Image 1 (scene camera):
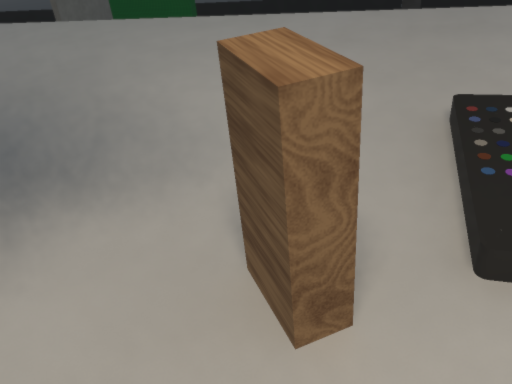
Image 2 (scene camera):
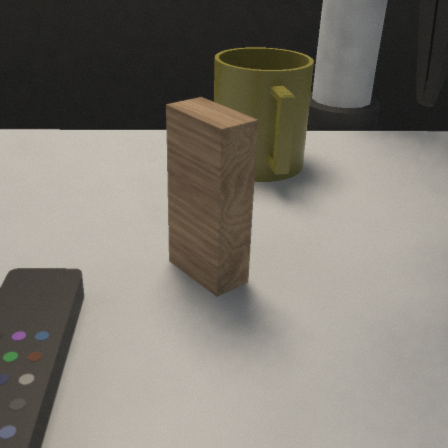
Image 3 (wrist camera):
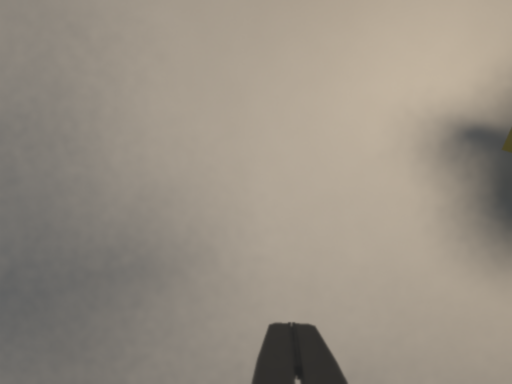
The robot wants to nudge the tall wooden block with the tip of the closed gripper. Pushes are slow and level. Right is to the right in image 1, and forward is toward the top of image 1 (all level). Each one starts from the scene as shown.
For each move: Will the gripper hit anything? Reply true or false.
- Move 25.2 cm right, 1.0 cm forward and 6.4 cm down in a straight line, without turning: true
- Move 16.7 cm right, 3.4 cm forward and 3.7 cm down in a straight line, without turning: true
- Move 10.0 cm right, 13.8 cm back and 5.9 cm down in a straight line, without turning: true
